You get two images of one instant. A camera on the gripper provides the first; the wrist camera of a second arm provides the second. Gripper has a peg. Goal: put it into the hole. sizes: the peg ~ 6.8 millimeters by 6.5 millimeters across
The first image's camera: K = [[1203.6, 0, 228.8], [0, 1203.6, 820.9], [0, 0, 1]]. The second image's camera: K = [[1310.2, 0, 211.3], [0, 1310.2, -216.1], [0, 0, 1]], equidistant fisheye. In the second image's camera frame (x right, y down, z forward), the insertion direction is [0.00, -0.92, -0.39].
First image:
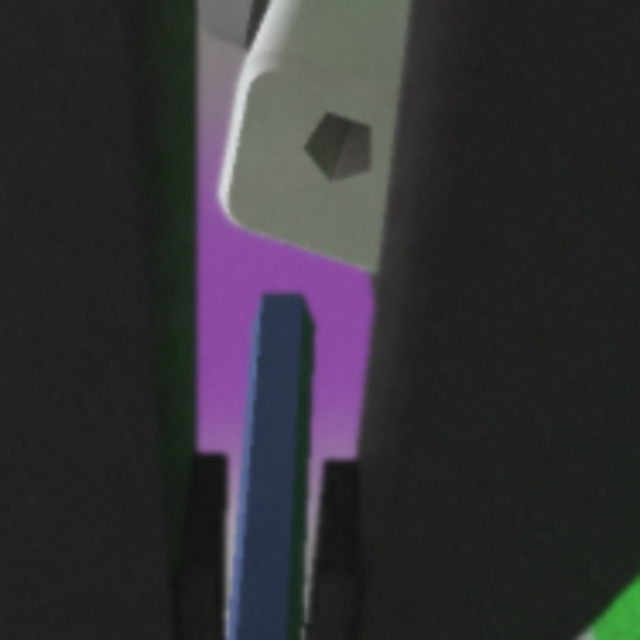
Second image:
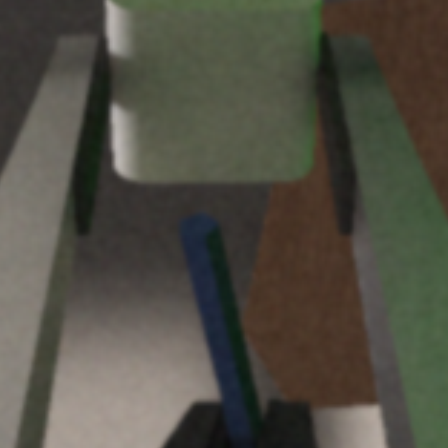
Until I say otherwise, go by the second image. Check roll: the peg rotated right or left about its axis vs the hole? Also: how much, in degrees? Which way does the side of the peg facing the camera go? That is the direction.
15° left

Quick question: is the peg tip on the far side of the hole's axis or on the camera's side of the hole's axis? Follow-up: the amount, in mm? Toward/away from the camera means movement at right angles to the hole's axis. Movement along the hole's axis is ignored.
6.6 mm to the far side

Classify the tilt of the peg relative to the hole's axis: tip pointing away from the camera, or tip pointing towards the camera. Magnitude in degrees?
4° away

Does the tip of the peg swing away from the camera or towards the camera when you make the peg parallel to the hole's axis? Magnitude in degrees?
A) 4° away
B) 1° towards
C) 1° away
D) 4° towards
D
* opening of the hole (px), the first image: (340, 148)
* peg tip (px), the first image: (283, 316)
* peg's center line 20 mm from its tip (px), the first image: (275, 449)
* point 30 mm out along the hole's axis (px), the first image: (278, 332)
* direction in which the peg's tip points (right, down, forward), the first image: [0.06, -0.86, 0.50]
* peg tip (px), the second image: (197, 225)
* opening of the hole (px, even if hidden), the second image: (198, 157)
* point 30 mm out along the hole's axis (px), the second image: (199, 296)
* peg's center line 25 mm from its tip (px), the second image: (222, 334)
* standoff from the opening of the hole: 19.9 mm
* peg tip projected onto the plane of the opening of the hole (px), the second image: (196, 130)
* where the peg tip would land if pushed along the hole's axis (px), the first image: (322, 201)

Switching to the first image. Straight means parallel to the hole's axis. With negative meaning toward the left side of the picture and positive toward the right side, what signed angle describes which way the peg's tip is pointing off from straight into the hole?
-10°
